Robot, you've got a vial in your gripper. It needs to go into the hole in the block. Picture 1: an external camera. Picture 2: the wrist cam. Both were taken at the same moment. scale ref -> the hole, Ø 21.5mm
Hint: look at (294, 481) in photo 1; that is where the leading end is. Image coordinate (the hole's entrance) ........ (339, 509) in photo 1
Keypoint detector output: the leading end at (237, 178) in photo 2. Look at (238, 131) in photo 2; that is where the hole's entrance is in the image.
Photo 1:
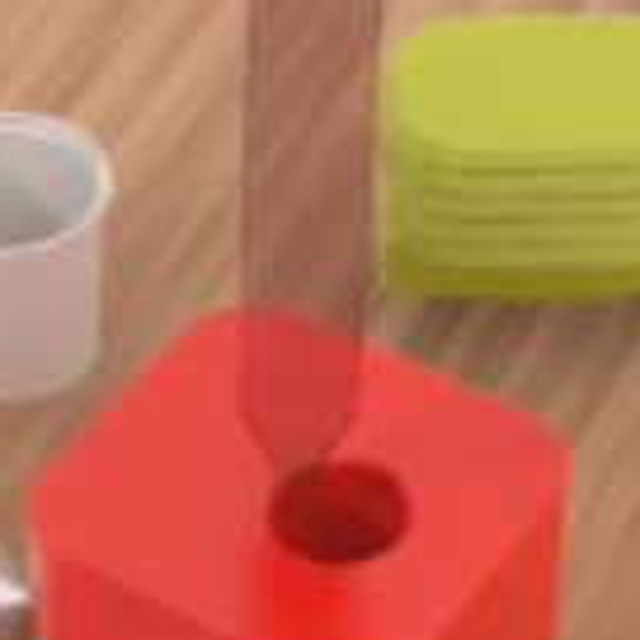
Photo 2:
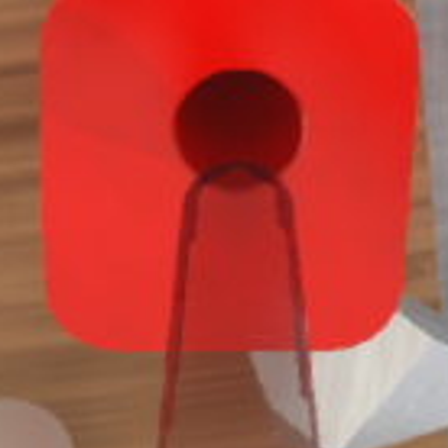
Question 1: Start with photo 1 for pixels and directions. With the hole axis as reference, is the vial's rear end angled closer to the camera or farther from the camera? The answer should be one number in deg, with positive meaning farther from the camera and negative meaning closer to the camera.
1

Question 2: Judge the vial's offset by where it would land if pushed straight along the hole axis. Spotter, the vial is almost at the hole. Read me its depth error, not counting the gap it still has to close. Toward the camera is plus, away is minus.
-4 mm

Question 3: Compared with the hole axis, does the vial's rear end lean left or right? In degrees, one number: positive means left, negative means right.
-3

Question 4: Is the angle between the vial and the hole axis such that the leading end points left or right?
Left
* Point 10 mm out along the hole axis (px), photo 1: (338, 462)
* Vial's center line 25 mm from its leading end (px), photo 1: (300, 357)
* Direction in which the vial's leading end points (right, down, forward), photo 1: [-0.04, 0.72, 0.70]
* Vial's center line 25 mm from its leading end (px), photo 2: (237, 236)
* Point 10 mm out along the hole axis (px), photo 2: (241, 152)
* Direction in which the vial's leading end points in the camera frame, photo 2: [-0.06, -0.25, 0.97]
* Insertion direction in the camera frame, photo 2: [-0.10, -0.28, 0.96]
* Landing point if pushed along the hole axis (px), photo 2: (237, 175)
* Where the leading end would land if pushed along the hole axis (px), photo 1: (295, 489)

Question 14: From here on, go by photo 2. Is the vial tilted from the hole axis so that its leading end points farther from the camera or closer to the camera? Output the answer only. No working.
Farther

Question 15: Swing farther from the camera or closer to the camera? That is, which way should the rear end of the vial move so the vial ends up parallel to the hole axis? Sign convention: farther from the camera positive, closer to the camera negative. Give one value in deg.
2

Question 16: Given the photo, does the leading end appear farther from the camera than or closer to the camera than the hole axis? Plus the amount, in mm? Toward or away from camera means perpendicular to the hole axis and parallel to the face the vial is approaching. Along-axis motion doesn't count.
8 mm farther

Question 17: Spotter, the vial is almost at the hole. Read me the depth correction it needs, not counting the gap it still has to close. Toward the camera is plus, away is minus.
+8 mm
